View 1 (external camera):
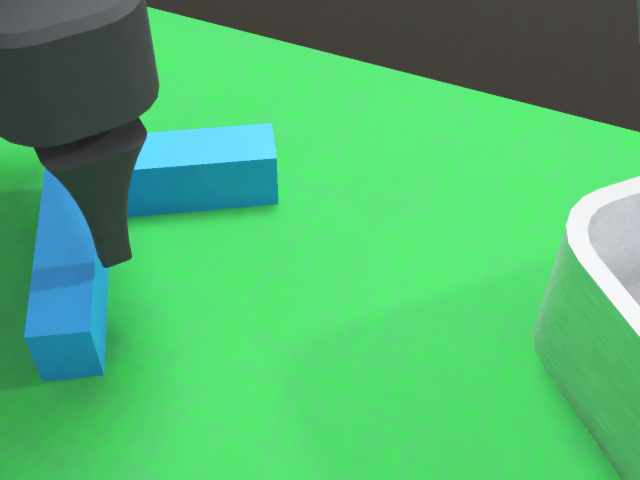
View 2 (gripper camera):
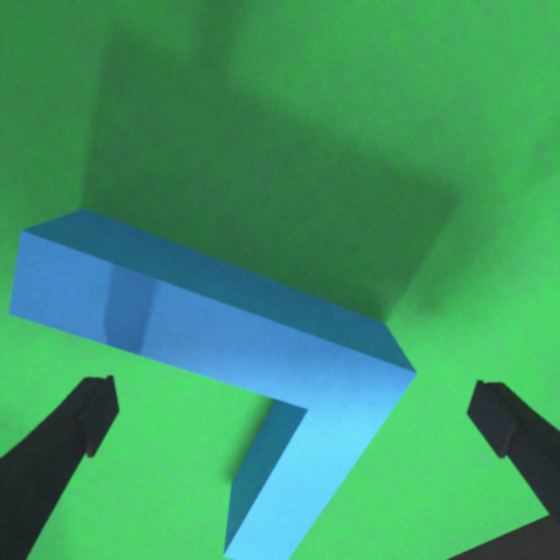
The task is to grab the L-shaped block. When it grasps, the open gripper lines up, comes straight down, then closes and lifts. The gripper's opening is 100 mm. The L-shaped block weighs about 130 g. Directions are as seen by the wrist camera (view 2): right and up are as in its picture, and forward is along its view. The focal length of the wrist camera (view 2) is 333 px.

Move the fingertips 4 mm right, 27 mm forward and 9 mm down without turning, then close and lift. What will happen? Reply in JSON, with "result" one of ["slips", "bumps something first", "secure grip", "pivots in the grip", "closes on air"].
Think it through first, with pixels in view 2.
Open fingertips: [165, 393] and [439, 396]
Their height above the table: 16 mm
Way in: clear.
The fingers overlap it by 14 mm from their tips.
Width at the pads: 30 mm
Once gripped, the pads press on it about 10° from head-on.
Weight: about 130 g
Center of mass: [258, 386], 27 mm horizontally from the middle of where it's gripped
The pads can hold that.
Answer: {"result": "secure grip"}
